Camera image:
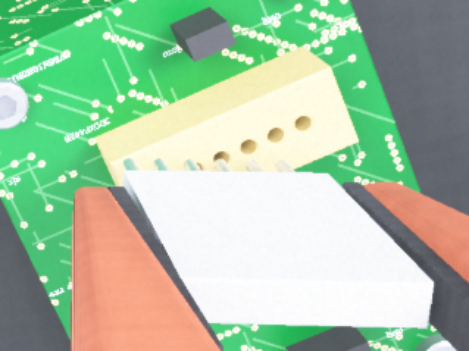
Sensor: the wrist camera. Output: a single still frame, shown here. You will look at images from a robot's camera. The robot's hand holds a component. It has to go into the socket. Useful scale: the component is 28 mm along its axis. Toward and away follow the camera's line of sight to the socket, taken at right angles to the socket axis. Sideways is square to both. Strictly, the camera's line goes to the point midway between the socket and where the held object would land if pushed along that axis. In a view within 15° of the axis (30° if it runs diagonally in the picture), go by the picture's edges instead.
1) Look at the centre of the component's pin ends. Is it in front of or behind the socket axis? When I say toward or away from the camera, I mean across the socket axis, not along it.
in front
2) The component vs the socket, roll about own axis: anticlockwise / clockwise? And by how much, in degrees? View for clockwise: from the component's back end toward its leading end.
clockwise, 25°
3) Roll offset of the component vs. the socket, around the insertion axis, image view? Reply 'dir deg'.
cw 25
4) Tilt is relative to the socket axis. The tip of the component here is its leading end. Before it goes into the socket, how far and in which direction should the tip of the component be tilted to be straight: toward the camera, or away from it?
4° toward the camera
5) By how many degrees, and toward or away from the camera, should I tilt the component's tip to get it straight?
4 degrees, toward the camera.
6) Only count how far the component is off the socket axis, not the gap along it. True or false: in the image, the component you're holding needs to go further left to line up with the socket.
False
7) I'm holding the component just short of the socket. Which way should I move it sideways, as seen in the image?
Right.
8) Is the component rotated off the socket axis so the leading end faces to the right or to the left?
right
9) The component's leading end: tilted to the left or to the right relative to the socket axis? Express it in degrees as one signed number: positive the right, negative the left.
2
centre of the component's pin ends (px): (204, 164)
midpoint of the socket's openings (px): (235, 153)
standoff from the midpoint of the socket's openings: 3.9 mm
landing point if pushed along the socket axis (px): (192, 148)
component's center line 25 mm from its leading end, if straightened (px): (308, 291)
